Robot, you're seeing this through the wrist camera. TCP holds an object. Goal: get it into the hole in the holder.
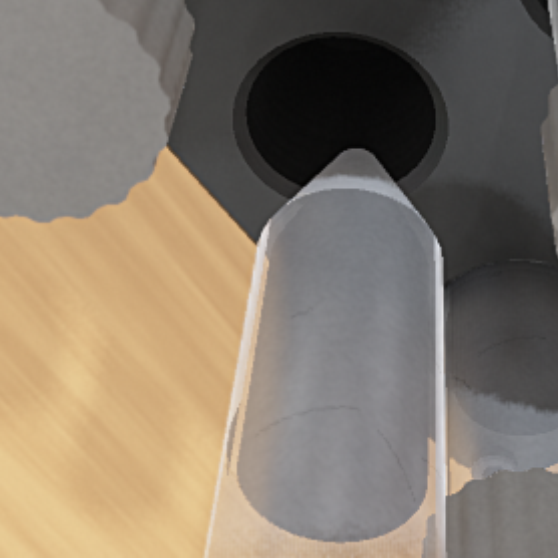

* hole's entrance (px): (339, 125)
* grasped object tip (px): (356, 165)
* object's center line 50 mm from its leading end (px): (329, 503)
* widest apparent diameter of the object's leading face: 42 px
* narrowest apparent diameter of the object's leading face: 34 px
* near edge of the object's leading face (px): (358, 148)
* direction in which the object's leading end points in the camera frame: [0.09, -0.49, 0.87]
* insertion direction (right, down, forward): [0.09, -0.49, 0.87]
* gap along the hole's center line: 8 mm
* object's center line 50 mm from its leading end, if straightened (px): (329, 503)
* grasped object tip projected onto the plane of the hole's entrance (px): (359, 127)
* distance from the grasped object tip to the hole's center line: 2 mm
